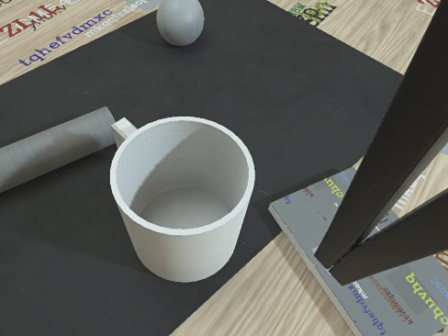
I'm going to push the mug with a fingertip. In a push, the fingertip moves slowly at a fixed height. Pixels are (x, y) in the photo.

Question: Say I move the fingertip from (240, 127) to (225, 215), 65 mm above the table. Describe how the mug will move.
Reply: It slides, and turns clockwise by about 45° (seen from above).

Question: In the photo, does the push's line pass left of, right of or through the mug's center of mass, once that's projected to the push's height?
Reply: Right of it
